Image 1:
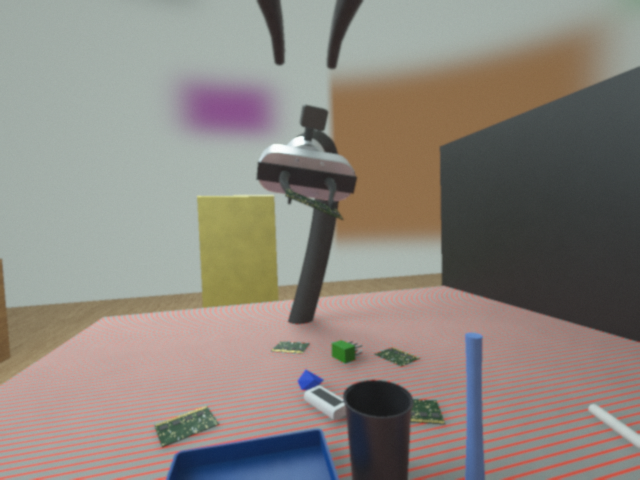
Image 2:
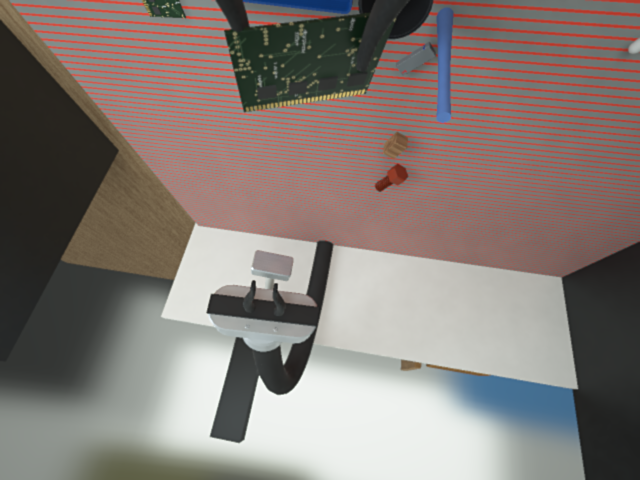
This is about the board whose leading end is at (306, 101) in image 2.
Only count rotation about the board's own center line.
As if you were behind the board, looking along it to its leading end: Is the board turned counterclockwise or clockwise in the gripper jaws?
Counterclockwise
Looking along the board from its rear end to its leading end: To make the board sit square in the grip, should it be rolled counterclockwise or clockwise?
Clockwise
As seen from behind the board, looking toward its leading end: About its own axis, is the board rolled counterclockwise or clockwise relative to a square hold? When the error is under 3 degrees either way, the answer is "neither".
Counterclockwise
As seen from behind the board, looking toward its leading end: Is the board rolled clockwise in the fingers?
No
